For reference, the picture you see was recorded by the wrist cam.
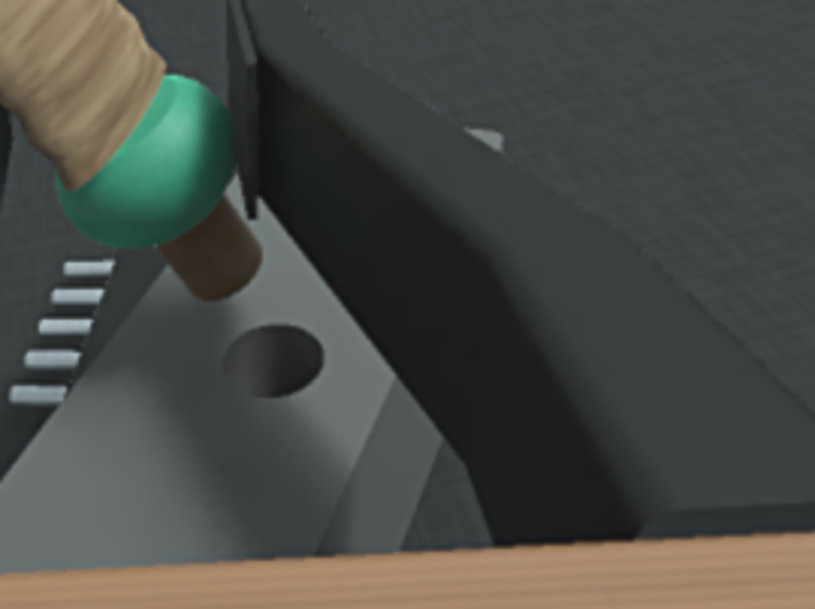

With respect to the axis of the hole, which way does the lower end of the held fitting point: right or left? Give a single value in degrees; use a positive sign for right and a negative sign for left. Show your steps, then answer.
Lower end at (226, 270)
30 mm back along its center line: (110, 112)
If it were straight, that would be at (186, 85)
The difference has a component of 79.7 px left
At about 7.74 px/mm, that's 79.7 / 7.74 = 10.3 mm
Its tail end leans asin(10.3 / 30) = 20° that way, so its lower end points right
=> 20
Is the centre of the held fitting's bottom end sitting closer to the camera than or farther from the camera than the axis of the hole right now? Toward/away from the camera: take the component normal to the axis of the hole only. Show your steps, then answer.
Lower end at (226, 270), hole at (273, 359)
Gap along the axis ≈ 8.4 mm
Pushed straight in, it lands at (236, 316)
Its miss has a component of 49.4 px farther from the camera
Scale that way ≈ 5.04 px/mm
Offset = 49.4 / 5.04 = 9.8 mm
=> Farther
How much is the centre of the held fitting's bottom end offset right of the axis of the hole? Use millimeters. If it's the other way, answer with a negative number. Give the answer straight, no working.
-3.7
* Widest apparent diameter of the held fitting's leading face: 82 px
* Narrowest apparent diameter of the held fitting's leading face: 48 px
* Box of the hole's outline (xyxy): [222, 323, 324, 398]
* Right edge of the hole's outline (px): (323, 349)
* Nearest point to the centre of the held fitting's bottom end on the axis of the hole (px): (263, 311)
